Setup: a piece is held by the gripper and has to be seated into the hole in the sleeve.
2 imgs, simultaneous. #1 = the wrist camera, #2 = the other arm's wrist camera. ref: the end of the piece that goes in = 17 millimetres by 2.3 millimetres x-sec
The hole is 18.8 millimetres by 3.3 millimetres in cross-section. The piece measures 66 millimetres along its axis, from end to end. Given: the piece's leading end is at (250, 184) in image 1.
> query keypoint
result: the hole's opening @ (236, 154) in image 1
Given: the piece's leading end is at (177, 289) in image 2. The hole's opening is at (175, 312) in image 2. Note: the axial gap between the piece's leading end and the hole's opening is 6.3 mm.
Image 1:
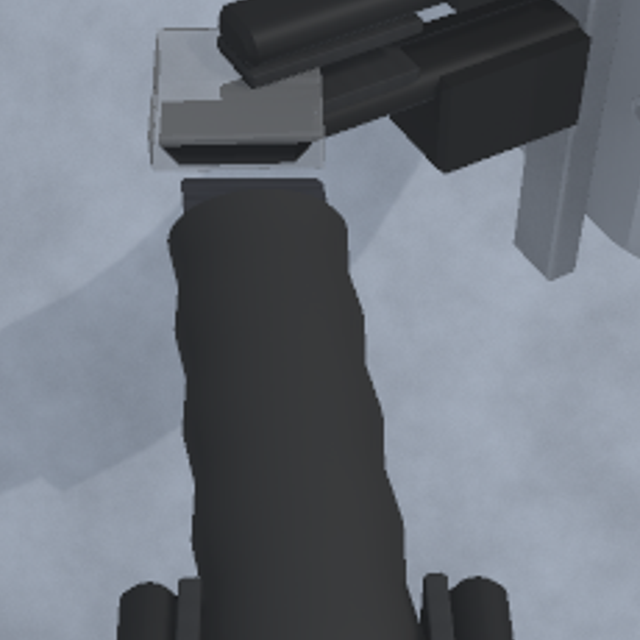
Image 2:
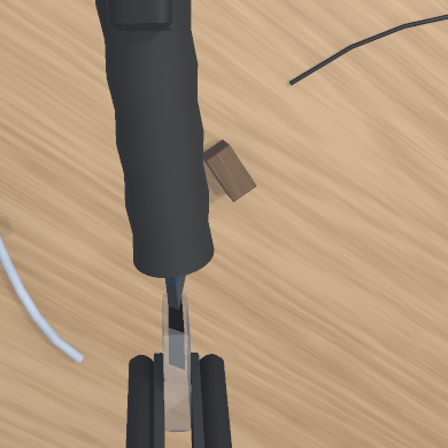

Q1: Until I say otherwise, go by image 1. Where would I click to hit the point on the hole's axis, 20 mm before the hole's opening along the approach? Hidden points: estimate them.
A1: (234, 270)
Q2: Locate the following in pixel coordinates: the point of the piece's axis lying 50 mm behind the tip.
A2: (302, 565)
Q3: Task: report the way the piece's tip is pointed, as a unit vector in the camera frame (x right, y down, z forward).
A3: [-0.10, -0.75, 0.65]
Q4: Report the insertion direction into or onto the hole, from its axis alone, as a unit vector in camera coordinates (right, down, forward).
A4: [0.00, -0.69, 0.72]
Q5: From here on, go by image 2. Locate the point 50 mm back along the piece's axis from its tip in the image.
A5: (150, 51)
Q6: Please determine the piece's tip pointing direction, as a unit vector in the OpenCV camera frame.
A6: [0.12, 0.92, 0.38]
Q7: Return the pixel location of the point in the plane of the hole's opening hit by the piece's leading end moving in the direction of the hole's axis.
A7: (178, 316)
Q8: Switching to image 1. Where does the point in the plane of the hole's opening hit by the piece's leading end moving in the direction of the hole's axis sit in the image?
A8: (251, 150)
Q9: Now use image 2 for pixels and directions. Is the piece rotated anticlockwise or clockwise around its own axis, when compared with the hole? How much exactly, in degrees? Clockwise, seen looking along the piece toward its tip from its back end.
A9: Clockwise, 8°
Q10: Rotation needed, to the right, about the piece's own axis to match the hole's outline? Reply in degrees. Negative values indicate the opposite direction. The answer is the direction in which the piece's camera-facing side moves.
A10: 8
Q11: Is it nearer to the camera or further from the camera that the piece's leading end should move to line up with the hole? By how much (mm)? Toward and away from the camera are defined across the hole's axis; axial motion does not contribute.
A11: Further, 2 mm
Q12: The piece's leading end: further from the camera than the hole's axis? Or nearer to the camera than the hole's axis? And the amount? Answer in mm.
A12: Nearer, 2 mm
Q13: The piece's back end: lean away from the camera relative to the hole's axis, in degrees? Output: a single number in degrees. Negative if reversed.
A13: -6
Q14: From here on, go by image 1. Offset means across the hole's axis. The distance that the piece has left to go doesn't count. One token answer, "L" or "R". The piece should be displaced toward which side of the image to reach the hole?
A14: L
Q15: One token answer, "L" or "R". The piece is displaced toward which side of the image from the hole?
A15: R
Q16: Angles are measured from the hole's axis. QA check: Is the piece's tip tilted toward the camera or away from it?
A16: The tip is tilted 5° toward the camera.
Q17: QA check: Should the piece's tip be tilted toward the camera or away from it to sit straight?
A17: The tip should be tilted 5° away from the camera.
